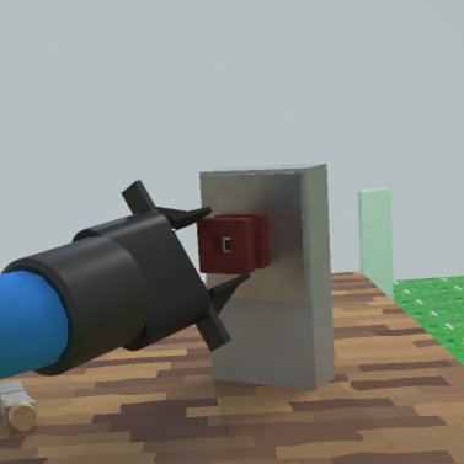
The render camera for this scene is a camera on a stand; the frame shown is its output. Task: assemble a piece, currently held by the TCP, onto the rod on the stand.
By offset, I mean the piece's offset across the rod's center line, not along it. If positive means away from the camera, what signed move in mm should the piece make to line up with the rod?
+2.5 mm

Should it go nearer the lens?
No

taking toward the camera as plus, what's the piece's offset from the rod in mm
+2.5 mm

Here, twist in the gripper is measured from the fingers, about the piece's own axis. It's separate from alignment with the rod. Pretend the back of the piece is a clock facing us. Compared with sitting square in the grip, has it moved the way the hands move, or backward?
It has moved the way the hands move, 30.5°.
